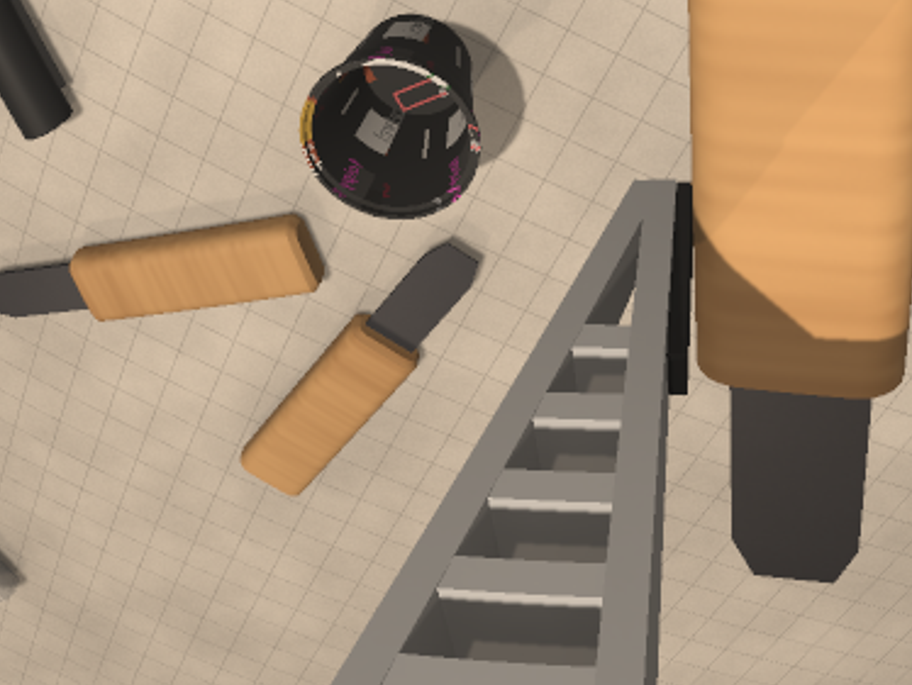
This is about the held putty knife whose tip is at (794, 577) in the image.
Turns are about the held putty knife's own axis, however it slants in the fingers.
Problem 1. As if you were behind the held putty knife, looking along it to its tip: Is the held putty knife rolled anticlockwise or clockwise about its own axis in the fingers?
clockwise
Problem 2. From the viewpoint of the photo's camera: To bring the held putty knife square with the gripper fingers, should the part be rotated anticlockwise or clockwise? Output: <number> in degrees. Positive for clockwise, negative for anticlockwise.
-10
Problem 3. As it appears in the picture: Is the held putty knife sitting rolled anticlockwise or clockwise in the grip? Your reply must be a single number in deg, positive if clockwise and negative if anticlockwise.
10
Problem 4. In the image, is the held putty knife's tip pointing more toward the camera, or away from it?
away
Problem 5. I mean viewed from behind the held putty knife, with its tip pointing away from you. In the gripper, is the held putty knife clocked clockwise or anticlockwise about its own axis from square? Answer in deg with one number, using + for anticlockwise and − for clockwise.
-10
